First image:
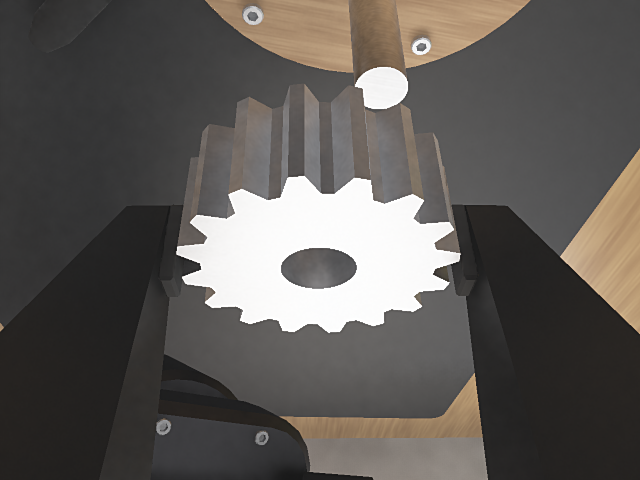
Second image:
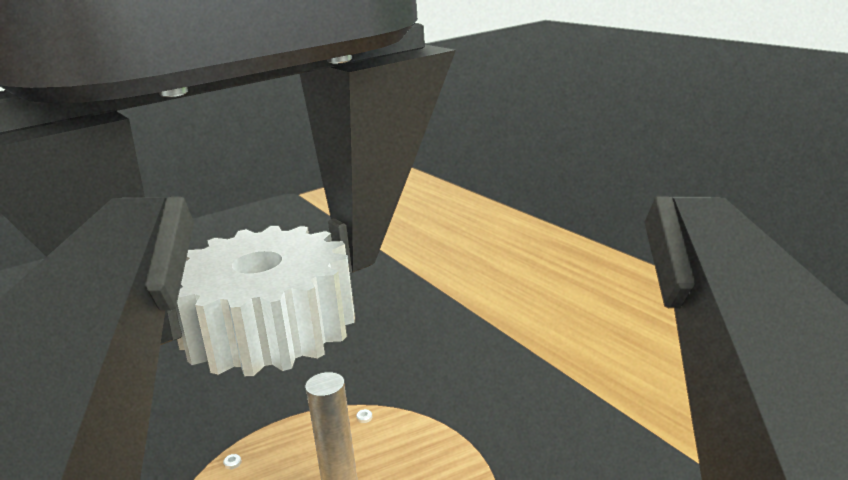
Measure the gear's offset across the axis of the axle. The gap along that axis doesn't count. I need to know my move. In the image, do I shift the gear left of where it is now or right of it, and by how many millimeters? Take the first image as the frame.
Right of it, 12.7 mm
